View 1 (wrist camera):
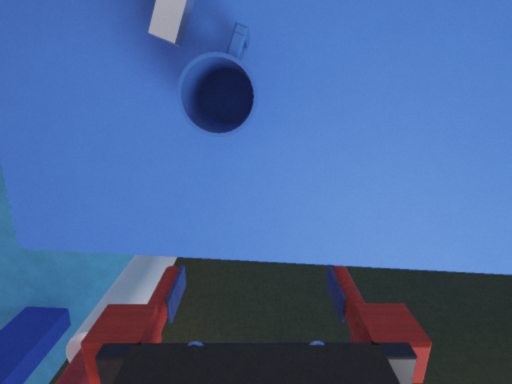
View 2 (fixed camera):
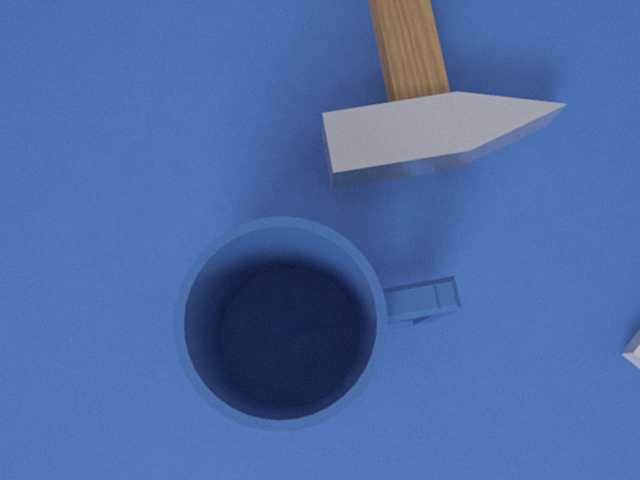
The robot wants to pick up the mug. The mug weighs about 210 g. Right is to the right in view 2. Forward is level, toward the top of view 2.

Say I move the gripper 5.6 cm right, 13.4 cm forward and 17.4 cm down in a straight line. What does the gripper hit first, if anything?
The mug
